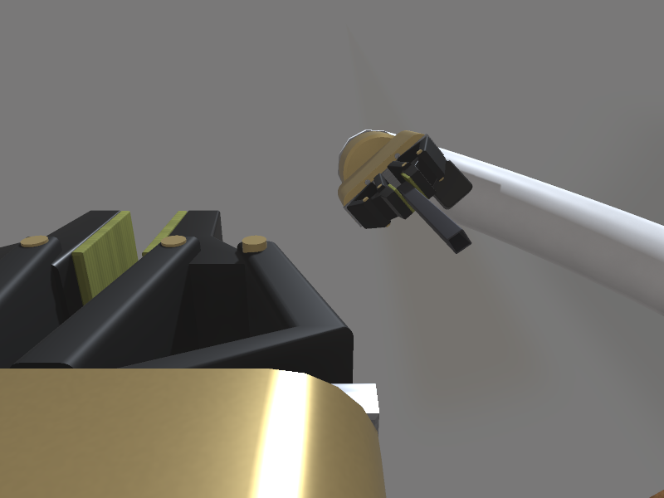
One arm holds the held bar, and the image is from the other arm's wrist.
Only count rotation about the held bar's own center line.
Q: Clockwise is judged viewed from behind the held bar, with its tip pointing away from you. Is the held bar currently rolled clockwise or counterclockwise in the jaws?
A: Counterclockwise
